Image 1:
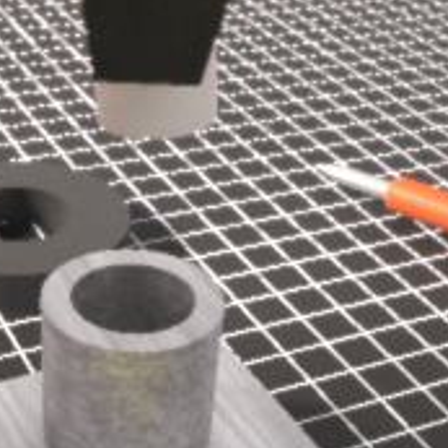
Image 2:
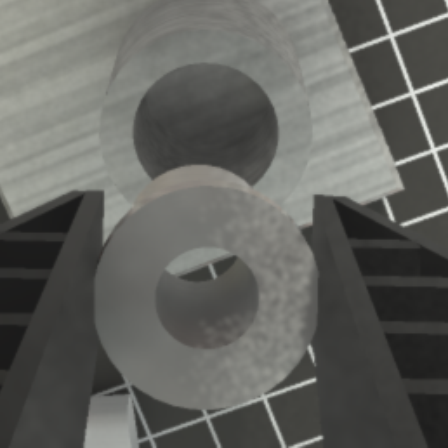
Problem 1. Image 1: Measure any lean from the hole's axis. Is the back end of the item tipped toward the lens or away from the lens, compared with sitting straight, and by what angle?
Away from the lens, 3°
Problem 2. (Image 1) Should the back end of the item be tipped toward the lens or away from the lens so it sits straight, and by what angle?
Toward the lens, 3°
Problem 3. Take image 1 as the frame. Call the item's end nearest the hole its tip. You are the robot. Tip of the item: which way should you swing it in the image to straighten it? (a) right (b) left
b
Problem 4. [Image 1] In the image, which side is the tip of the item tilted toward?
Right
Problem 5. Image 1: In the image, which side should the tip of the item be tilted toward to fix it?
Left
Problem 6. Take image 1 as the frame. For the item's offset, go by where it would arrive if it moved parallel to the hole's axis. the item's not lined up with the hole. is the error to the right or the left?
to the right
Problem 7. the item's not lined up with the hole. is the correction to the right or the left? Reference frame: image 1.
to the left
